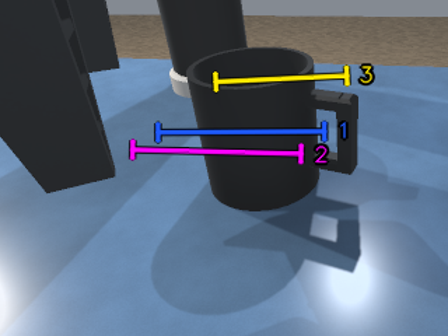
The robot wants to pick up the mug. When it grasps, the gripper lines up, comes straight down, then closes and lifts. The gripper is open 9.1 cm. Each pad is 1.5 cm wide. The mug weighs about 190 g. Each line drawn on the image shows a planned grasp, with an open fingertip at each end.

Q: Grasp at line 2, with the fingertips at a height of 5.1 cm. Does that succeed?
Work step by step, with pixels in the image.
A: Open fingertips: (132, 149) and (301, 153)
Way in: clear.
Between the pads: nothing. They close 0.5 cm to the side of it.
Answer: No
